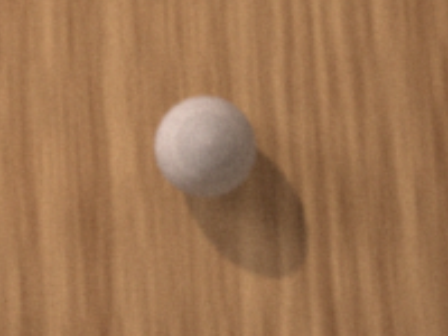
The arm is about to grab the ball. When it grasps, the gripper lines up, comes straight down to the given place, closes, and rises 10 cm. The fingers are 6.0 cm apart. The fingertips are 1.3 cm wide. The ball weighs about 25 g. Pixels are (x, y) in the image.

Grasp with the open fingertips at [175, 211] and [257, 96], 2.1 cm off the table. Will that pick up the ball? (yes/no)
yes
